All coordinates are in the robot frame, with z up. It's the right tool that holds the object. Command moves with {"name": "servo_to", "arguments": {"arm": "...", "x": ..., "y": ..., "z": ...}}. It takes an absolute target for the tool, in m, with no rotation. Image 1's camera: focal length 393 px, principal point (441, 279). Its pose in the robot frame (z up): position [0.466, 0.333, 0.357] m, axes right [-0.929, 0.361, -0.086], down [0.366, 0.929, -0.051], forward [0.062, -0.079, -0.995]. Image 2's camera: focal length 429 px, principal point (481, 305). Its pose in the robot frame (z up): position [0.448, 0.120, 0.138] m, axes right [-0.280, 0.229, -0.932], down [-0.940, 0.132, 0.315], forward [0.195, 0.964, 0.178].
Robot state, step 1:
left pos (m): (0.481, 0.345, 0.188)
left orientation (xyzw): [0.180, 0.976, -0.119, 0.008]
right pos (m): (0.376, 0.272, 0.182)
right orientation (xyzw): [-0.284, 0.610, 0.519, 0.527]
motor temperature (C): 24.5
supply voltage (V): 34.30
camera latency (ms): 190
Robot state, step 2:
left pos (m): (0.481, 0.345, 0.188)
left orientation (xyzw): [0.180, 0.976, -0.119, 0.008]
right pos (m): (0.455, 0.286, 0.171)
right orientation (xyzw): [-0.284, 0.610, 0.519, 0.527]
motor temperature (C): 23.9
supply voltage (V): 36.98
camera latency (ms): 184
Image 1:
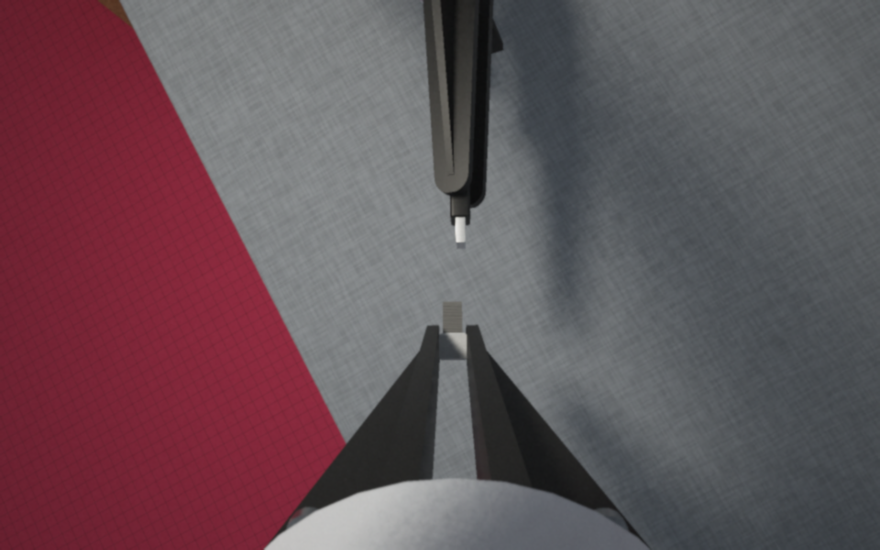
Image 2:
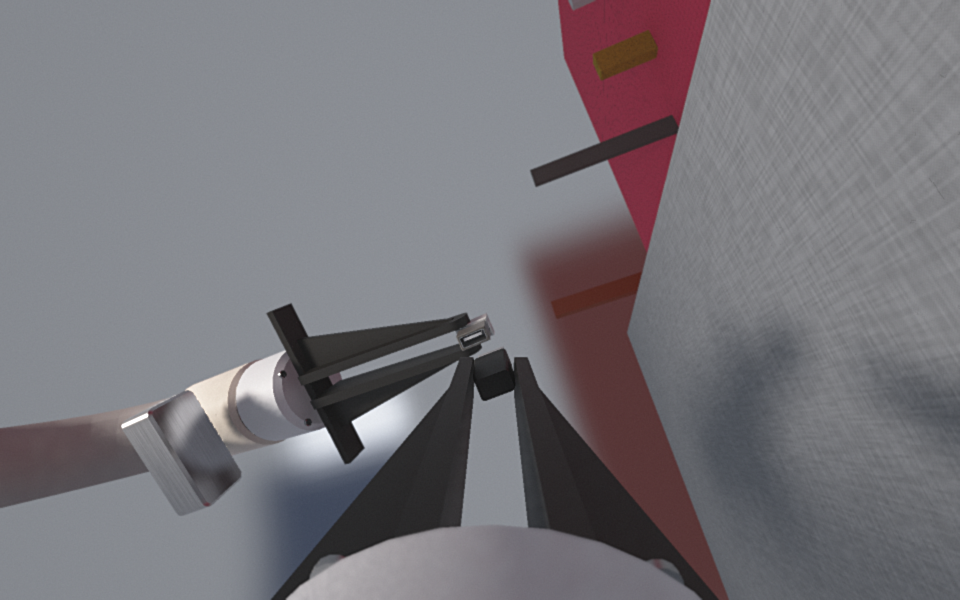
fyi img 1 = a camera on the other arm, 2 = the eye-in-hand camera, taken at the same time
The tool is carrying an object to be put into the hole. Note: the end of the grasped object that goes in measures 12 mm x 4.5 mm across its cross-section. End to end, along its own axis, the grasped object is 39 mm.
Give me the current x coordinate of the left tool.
0.481 m

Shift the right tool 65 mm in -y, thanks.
{"name": "servo_to", "arguments": {"arm": "right", "x": 0.455, "y": 0.221, "z": 0.171}}
